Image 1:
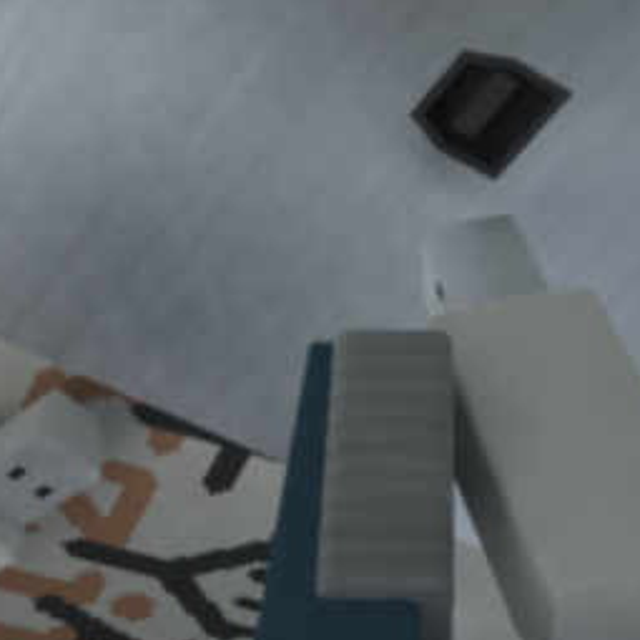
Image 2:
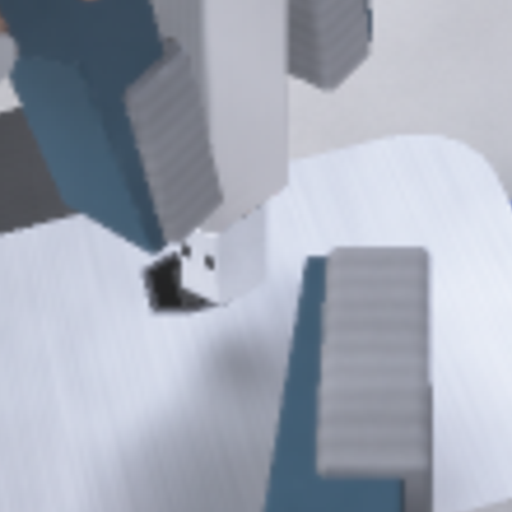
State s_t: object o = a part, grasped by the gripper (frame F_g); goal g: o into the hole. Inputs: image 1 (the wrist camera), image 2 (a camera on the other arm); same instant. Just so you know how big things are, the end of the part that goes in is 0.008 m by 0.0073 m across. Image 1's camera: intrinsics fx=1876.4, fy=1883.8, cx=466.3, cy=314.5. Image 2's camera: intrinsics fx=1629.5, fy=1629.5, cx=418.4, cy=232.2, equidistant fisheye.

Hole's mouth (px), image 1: (485, 110)
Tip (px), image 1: (465, 260)
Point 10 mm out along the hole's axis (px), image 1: (495, 187)
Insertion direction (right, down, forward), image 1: [-0.07, -0.66, 0.75]
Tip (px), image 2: (221, 282)
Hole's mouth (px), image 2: (185, 281)
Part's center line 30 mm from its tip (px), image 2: (212, 53)
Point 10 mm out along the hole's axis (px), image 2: (173, 225)
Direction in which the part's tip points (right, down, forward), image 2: [-0.03, 0.81, 0.58]
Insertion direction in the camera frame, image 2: [0.04, 0.68, 0.73]
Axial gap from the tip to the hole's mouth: 7.6 mm
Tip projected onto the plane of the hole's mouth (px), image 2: (229, 325)
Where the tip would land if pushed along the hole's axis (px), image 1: (459, 201)
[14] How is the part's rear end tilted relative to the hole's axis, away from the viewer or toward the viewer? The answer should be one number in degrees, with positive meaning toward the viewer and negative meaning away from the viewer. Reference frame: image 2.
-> -10
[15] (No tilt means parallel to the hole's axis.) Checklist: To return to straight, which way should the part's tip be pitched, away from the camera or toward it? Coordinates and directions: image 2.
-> The tip should be pitched 10° away from the camera.
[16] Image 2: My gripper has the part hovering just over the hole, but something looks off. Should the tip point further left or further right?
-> Further right.
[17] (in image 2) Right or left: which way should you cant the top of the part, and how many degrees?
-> Left, 7 degrees
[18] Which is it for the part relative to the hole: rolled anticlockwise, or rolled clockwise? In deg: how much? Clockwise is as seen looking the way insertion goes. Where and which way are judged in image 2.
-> Anticlockwise, 36°
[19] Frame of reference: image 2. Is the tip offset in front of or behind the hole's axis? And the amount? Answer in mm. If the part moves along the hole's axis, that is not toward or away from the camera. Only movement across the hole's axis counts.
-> In front, 8.3 mm
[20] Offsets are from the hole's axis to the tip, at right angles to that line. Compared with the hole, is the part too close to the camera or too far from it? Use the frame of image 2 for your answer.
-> Too close
